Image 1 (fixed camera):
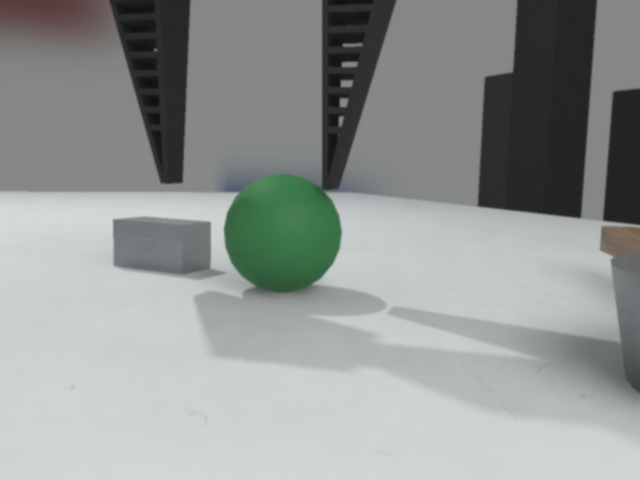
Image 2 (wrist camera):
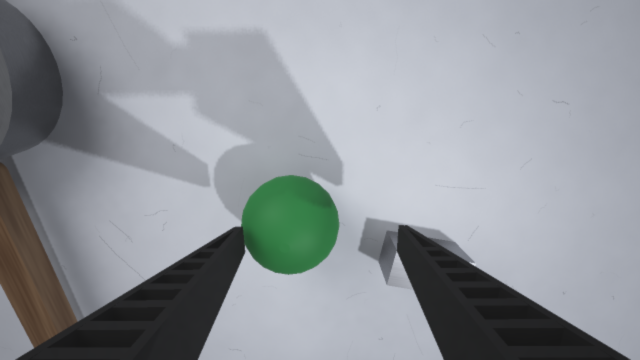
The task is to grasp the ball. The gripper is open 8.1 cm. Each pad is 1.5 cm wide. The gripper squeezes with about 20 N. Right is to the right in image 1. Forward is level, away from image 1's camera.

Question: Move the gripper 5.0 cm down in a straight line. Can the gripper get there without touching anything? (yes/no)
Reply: no
